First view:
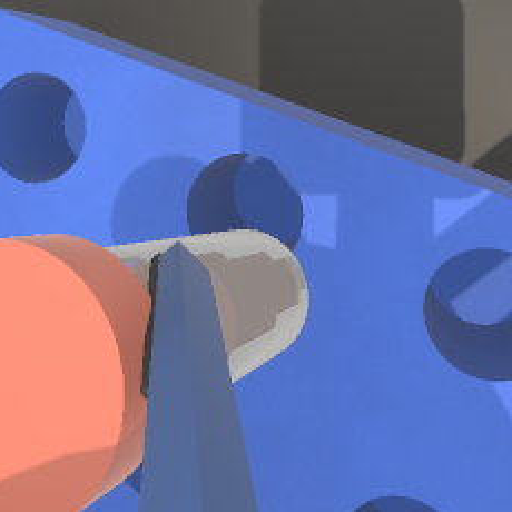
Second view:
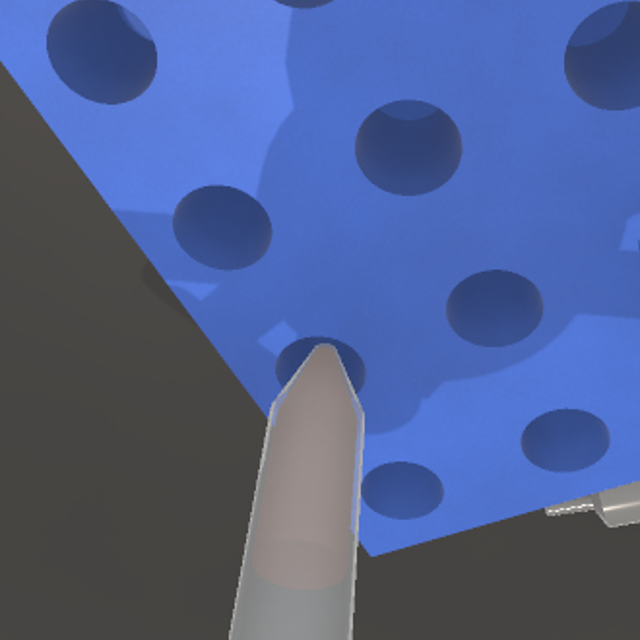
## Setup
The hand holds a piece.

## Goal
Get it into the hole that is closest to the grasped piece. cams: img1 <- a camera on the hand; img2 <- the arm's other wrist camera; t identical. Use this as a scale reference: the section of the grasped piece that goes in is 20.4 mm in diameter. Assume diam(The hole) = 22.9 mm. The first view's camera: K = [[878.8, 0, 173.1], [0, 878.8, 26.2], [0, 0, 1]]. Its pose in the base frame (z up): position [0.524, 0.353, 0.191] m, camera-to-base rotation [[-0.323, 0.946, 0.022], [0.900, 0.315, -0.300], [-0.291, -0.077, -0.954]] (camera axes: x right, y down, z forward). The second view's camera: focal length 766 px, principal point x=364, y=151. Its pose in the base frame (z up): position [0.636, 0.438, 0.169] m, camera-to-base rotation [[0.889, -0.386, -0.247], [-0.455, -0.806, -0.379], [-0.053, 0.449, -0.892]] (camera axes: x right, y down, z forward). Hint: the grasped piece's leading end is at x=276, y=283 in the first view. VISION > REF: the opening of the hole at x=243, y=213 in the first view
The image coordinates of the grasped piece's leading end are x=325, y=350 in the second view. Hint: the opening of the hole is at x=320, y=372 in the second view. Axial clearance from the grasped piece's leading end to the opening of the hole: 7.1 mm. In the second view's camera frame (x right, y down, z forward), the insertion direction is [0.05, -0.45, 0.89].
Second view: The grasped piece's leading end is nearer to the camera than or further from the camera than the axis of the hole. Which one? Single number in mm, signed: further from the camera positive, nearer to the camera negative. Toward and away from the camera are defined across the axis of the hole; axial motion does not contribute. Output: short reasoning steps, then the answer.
The second view: tip at x=325, y=350, hole at x=320, y=372
The first view: tip at x=276, y=283, hole at x=243, y=213
Let g be the gap along the axis, d the offset away from the second view's camera, and s the offset to the right in the second view
s ≈ 0.4 mm
In the second view it looks -5.0 mm out along the axis: 0.69 g + 0.73 d = -5.0
In the first view it looks 13.5 mm across the axis (down is positive): -1.0 d + 0.08 s = 13.5
Solving: g = 7.0 mm, d = -13.5 mm
So: -13.5
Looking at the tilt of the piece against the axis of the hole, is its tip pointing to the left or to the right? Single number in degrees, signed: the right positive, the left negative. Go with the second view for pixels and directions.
-1
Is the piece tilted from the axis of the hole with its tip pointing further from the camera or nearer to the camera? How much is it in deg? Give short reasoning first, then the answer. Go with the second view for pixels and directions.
If it were straight, the piece would be seen about 42° from end-on
It's seen about 49° from end-on
Its tail end leans 49 - 42 = 7° further from the camera, so its tip points nearer to the camera
So: 7 degrees nearer
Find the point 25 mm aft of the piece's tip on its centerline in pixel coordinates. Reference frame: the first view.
x=233, y=298
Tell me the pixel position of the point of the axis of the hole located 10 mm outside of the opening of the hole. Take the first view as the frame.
x=231, y=220
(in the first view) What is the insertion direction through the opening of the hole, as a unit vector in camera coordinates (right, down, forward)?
[0.29, 0.08, 0.95]
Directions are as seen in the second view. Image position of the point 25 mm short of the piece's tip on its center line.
x=314, y=444
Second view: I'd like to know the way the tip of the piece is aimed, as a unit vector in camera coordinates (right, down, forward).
[0.05, -0.56, 0.82]
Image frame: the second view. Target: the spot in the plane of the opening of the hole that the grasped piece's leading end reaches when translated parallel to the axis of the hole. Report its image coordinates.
x=328, y=330
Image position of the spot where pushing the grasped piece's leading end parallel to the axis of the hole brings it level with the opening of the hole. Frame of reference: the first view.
x=283, y=275
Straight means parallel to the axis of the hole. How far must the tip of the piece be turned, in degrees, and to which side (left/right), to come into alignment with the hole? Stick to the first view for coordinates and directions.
5 degrees, left
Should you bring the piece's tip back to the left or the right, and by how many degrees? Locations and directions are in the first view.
The left, 5°
